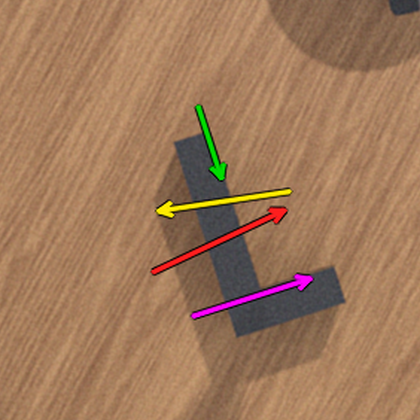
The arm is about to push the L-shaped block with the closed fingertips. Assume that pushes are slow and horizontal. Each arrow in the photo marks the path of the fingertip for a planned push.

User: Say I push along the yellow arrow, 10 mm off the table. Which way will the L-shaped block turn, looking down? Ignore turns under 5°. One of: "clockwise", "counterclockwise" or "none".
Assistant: counterclockwise
